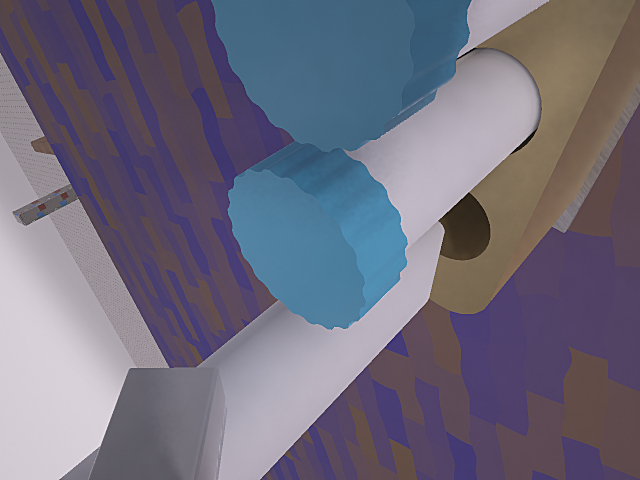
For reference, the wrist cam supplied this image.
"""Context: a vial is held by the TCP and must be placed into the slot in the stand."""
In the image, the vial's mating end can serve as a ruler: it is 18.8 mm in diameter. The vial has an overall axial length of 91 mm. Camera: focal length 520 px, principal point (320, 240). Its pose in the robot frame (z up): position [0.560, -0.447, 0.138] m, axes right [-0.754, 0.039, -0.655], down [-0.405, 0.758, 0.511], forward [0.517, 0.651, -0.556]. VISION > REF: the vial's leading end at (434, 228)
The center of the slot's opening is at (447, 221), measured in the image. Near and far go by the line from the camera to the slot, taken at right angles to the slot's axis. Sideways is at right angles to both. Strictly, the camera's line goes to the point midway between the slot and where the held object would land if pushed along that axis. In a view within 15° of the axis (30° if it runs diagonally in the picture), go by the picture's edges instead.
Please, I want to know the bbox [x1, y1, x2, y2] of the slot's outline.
[408, 179, 490, 260]
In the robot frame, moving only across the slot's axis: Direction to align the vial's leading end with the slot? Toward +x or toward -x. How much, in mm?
-x, 1 mm
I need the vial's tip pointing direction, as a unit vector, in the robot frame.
[0.00, 0.00, -1.00]
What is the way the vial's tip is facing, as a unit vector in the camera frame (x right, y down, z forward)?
[0.66, -0.51, 0.56]
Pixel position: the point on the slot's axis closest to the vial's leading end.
(437, 230)
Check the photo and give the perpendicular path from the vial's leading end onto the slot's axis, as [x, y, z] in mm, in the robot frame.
[-0.7, 0.1, 0.0]
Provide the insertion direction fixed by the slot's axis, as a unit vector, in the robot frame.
[0.00, 0.00, -1.00]
